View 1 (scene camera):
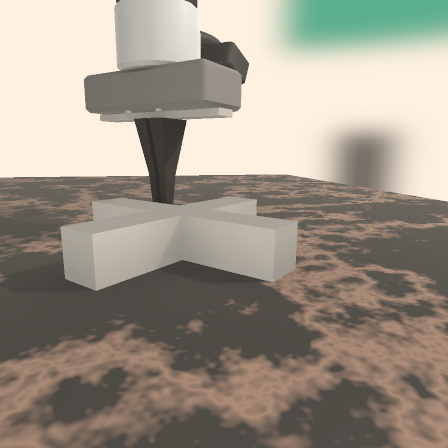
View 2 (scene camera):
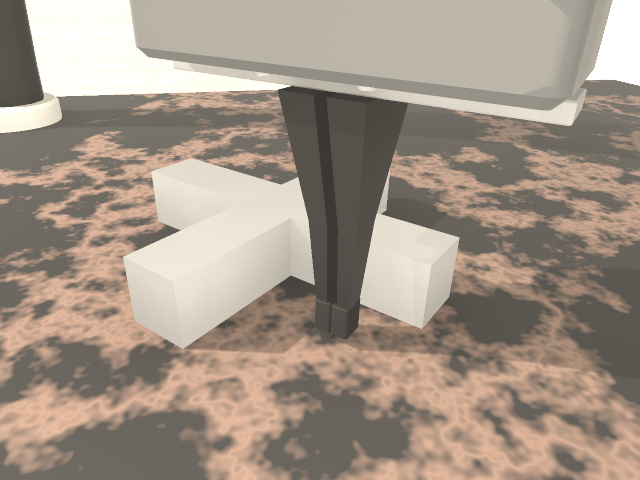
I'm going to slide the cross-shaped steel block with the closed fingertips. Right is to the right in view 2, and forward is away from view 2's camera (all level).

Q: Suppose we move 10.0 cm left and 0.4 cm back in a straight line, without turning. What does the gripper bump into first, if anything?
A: The cross-shaped steel block
